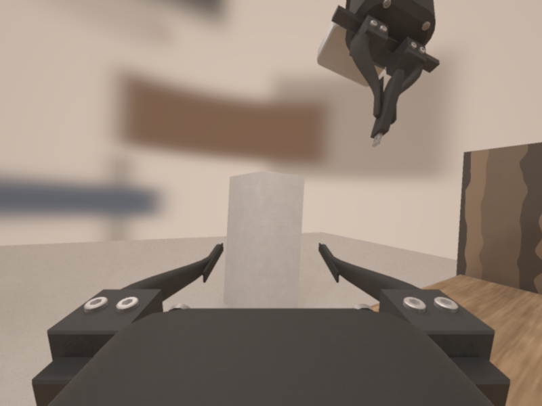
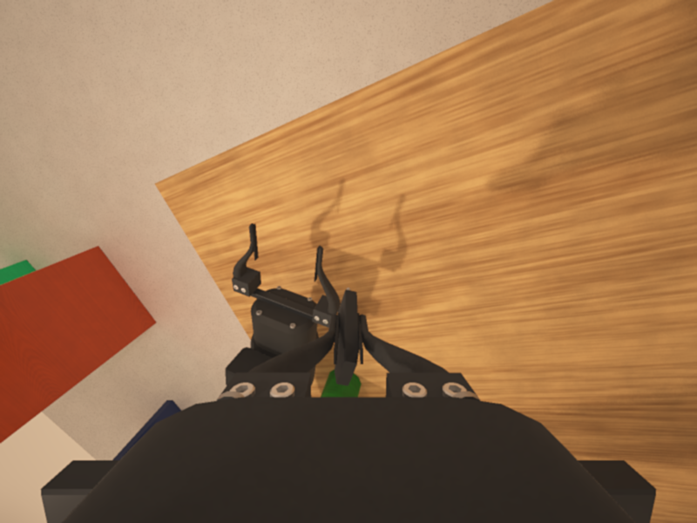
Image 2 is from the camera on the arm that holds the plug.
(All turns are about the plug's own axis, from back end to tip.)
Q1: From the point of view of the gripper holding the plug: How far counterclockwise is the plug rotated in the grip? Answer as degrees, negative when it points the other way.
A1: -15.3
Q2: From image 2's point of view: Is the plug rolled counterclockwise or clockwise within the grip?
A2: Clockwise
